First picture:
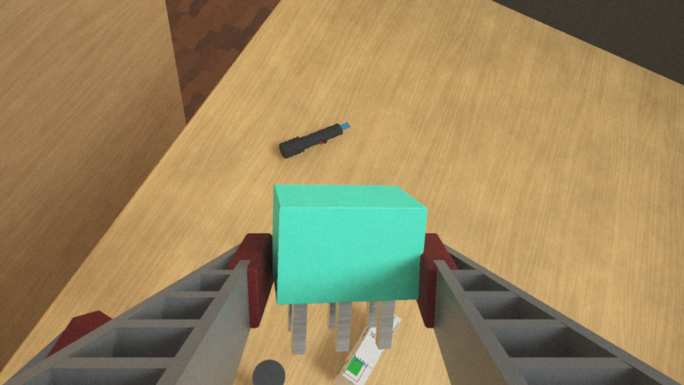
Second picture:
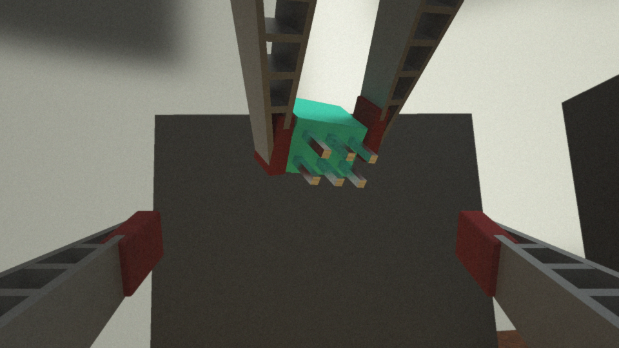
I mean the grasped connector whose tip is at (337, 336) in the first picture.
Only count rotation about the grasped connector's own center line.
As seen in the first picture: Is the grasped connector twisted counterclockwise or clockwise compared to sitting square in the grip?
Counterclockwise
